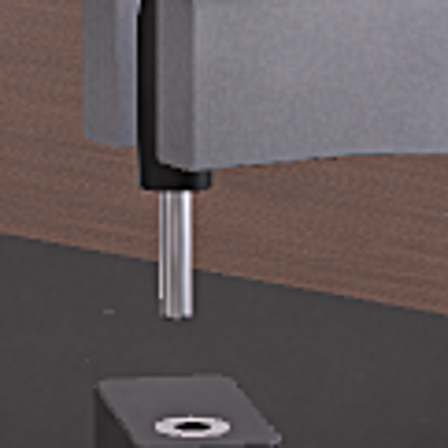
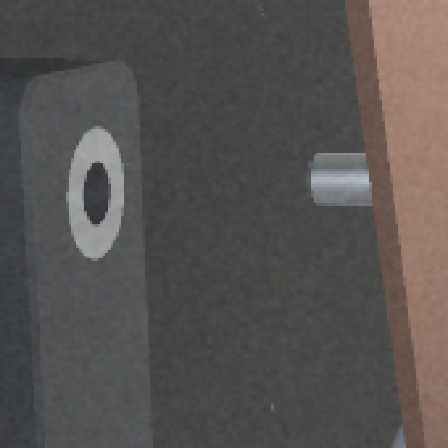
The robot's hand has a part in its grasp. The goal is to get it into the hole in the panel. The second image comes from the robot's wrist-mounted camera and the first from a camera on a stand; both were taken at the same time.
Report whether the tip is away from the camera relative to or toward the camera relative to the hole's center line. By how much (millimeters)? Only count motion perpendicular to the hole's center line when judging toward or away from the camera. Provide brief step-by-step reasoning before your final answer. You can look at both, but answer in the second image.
The second image: tip at [310, 178], hole at [96, 193]
The first image: tip at [175, 317], hole at [192, 427]
Let g be the gap along the axis, d the offset away from the second image's camera, and s the offset downward in the second image
s ≈ -1.4 mm
In the second image it looks 15.2 mm out along the axis: 0.92 g + 0.39 d = 15.2
In the first image it looks -2.5 mm across the axis (right is positive): -1.0 d - 0.02 s = -2.5
Solving: g = 15.5 mm, d = 2.5 mm
Answer: away, 2.5 mm
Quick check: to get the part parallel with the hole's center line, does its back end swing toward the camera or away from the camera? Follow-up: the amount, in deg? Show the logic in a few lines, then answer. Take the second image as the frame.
If it were straight, the part would be seen about 74° from end-on
It's seen about 75° from end-on
Its back end leans 75 - 74 = 1° away from the camera, so its tip points toward the camera
Answer: toward, 1 deg
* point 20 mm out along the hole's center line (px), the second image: [360, 197]
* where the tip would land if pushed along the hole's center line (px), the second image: [110, 175]
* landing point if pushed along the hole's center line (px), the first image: [173, 429]
